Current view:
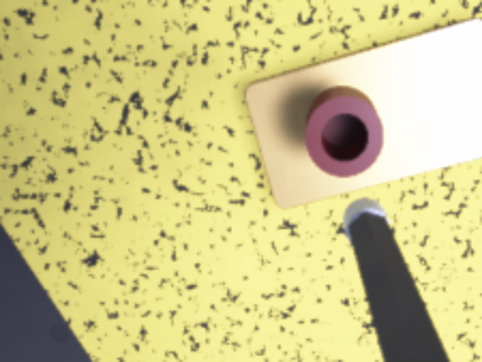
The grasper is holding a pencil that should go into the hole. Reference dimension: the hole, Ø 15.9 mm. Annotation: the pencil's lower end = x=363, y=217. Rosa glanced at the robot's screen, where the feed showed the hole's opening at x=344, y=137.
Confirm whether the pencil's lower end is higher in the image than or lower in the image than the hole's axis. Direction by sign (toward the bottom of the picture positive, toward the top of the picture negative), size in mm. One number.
4.2

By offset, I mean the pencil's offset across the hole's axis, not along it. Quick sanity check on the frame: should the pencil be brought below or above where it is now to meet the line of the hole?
Above

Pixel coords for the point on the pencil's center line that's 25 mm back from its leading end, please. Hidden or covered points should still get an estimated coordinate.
x=374, y=248

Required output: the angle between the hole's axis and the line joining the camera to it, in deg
9.9

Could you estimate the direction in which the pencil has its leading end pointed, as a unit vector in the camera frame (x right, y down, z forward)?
[0.00, -0.43, 0.91]

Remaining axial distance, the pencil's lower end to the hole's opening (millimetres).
Unclear from nearly end-on: about 59 to 89 mm. A side view would settle it.

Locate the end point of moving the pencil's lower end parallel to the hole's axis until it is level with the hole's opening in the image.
x=350, y=150

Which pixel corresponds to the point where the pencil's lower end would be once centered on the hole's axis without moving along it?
x=356, y=199
